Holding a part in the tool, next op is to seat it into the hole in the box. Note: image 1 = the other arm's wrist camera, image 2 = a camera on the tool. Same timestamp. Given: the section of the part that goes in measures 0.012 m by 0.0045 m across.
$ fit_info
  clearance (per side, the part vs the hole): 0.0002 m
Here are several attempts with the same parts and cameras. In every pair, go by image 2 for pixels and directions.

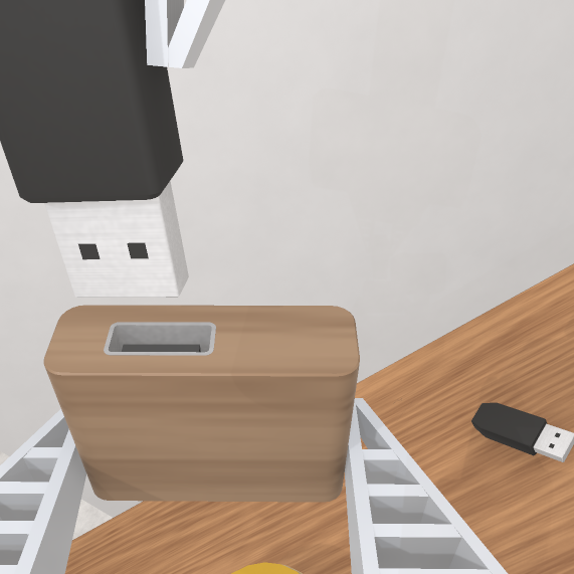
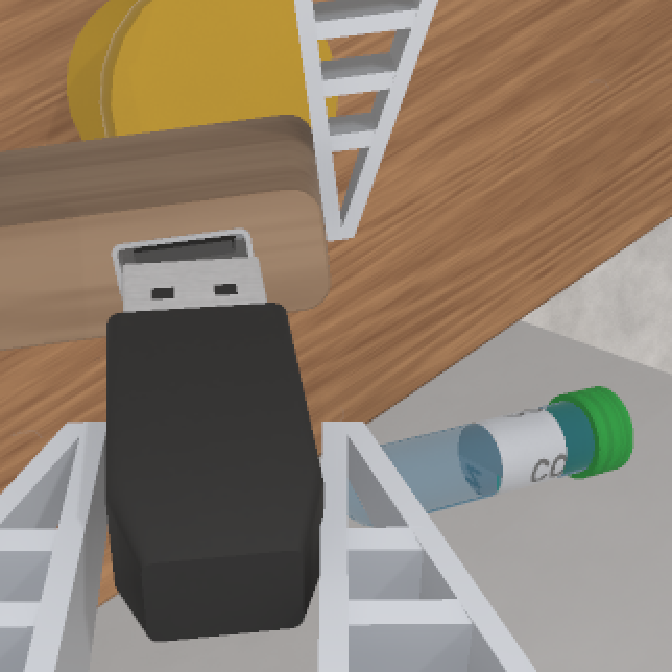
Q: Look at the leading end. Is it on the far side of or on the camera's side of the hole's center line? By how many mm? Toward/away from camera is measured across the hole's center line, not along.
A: 2.3 mm to the camera's side
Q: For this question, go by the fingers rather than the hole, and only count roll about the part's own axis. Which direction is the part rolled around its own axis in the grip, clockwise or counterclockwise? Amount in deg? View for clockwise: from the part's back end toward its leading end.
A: 0.9° clockwise
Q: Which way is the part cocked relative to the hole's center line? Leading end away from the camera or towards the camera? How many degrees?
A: 6.5° towards
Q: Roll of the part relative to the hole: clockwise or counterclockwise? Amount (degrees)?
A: 7.0° clockwise
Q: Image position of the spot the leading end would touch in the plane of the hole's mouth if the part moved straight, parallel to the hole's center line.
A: (197, 244)

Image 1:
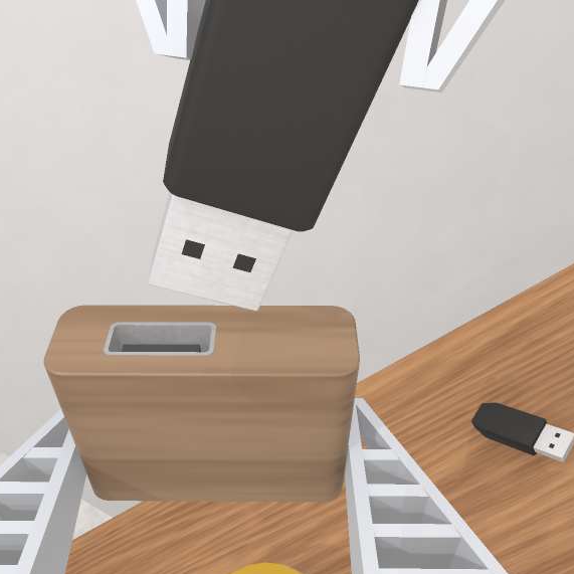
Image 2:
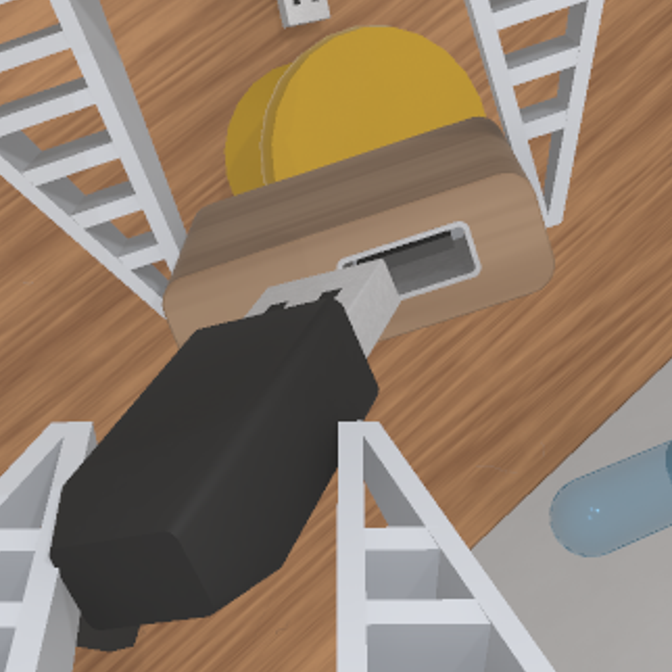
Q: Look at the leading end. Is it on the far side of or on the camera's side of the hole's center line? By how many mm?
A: 1.5 mm to the camera's side
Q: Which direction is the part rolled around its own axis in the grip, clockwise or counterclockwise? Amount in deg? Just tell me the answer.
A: 23.3° counterclockwise
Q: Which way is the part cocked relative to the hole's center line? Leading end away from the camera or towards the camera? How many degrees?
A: 8.1° towards
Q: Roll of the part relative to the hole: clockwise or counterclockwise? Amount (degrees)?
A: 3.1° counterclockwise
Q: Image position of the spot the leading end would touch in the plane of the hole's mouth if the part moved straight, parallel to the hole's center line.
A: (334, 258)

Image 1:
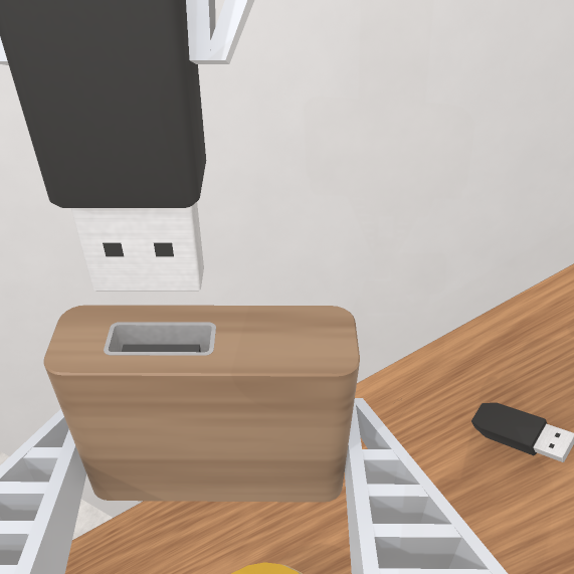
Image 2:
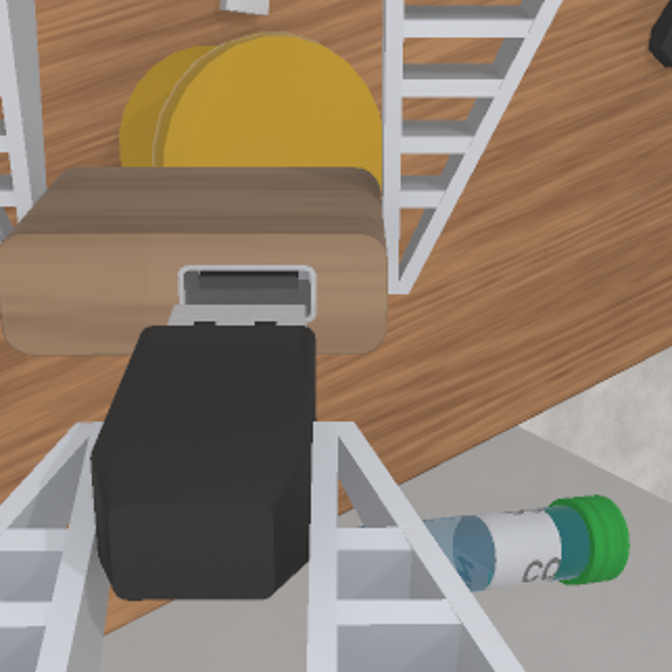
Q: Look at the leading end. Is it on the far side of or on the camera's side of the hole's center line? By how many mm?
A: 0.0 mm
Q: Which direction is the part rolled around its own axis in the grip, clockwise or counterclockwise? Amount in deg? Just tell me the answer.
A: 0.0°
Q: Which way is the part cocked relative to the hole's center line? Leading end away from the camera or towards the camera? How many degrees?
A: 0.0°
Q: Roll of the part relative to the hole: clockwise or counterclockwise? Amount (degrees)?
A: 0.0°
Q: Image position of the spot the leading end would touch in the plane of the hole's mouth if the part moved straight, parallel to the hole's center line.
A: (247, 294)

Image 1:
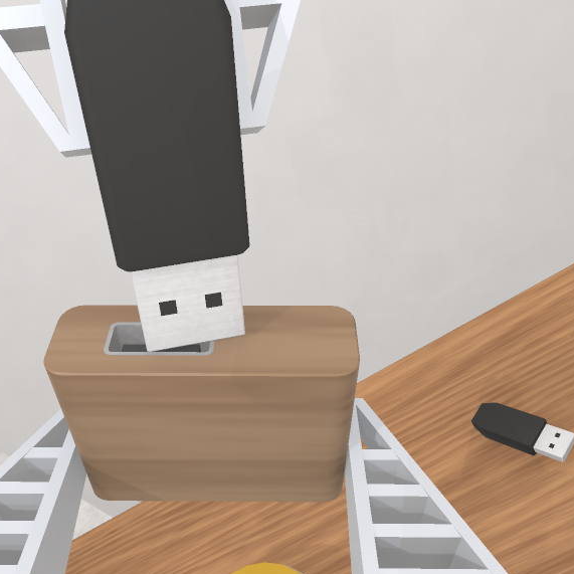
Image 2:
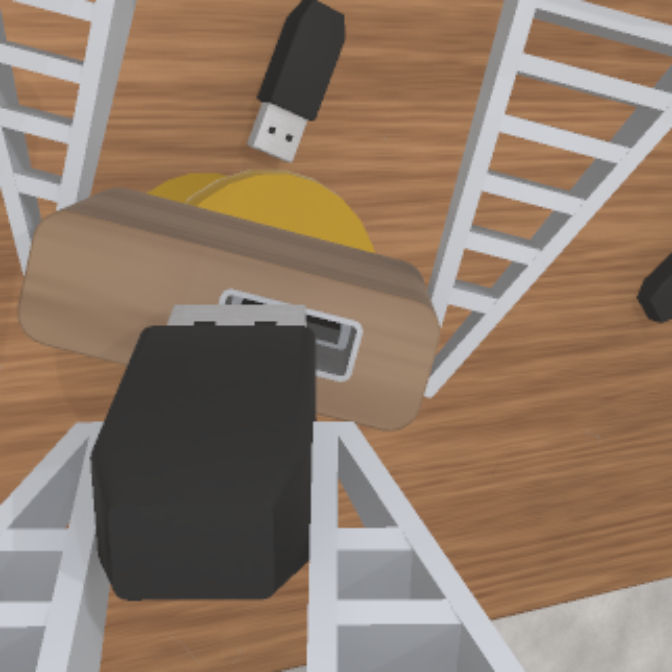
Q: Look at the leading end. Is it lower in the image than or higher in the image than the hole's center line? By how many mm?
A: 1.0 mm higher
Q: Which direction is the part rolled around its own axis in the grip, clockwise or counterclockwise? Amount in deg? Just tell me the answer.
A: 0.0°
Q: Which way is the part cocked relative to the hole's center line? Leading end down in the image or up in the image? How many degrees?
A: 9.8° up
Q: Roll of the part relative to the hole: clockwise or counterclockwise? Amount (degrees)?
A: 14.7° counterclockwise
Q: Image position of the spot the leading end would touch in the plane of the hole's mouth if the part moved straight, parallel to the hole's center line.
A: (241, 325)

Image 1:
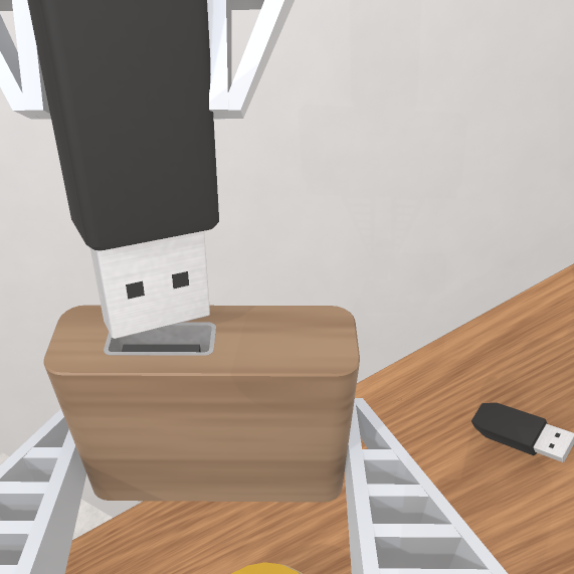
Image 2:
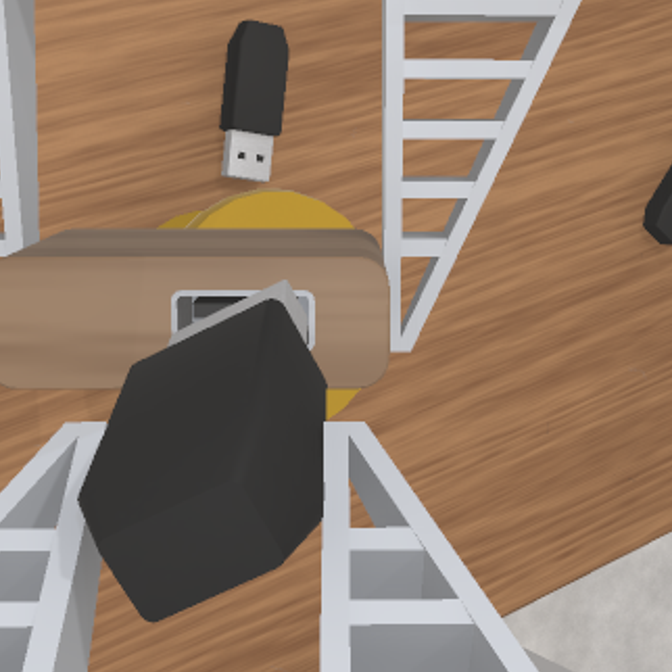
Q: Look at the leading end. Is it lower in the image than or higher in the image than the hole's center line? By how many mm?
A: 0.1 mm higher
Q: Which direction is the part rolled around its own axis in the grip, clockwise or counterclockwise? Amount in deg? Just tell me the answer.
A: 26.8° counterclockwise
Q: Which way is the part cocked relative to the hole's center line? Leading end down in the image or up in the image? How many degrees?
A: 10.6° up
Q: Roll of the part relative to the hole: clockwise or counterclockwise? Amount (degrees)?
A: 26.8° counterclockwise
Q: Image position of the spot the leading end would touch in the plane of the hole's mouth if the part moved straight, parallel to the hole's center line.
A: (242, 320)

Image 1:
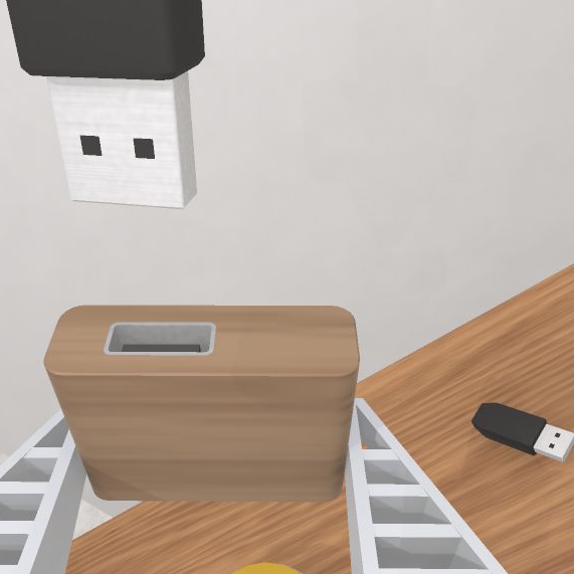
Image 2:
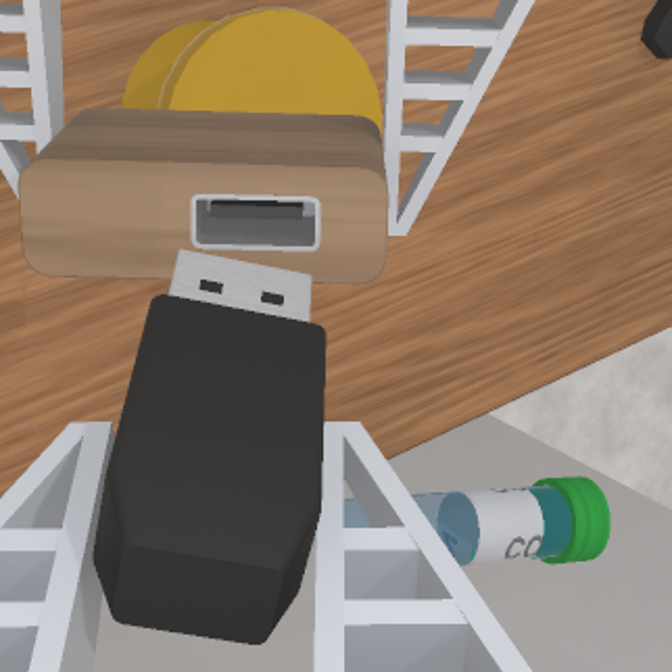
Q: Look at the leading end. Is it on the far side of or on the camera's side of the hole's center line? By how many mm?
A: 0.0 mm
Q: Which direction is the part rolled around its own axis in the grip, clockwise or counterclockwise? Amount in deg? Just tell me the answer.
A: 12.8° clockwise
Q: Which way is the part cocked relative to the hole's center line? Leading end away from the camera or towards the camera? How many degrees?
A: 10.7° towards
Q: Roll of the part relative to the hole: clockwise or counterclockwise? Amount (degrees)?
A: 11.2° clockwise
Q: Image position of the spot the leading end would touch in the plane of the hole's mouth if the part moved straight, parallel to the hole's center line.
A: (255, 222)
